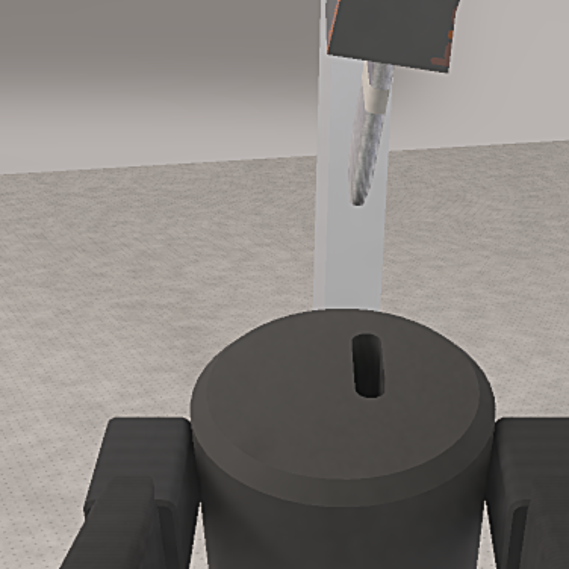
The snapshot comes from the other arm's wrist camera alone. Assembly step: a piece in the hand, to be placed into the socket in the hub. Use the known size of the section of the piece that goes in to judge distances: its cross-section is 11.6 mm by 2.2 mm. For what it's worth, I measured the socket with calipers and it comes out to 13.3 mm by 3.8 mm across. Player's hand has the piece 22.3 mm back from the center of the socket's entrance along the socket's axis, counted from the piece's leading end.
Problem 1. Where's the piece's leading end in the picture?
(355, 188)
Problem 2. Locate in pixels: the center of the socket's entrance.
(368, 364)
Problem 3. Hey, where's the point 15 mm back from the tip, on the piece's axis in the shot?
(379, 58)
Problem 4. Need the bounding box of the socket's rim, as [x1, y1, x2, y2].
[351, 333, 385, 397]
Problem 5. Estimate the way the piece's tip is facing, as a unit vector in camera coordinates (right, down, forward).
[-0.16, 0.78, 0.60]
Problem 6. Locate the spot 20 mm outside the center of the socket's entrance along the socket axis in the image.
(371, 223)
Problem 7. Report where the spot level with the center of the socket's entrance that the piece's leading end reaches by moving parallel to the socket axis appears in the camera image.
(354, 346)
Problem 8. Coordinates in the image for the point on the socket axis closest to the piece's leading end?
(371, 205)
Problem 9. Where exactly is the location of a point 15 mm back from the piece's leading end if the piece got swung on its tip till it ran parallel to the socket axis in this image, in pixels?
(357, 59)
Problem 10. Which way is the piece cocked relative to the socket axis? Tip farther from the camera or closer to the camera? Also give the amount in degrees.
Closer, 4°
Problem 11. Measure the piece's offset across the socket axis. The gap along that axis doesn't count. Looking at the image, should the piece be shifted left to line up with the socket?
No
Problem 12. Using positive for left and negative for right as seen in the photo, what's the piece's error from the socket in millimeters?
+1.8 mm
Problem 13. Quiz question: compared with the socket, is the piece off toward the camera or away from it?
Away from it
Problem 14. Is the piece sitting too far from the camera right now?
Yes
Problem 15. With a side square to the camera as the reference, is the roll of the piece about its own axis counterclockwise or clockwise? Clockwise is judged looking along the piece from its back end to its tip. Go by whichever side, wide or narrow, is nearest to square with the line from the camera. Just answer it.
Counterclockwise
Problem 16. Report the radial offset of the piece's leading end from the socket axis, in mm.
4.1 mm
